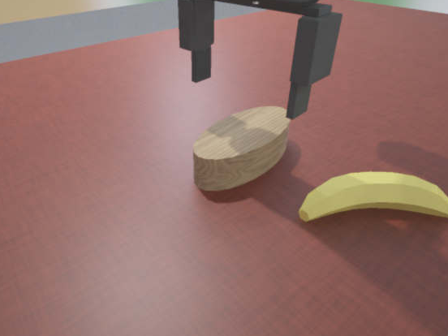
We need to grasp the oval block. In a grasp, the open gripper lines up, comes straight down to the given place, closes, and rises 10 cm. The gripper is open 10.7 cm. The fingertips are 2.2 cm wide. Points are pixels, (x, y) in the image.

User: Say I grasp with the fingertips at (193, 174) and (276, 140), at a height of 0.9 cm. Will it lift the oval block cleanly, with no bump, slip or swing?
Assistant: No
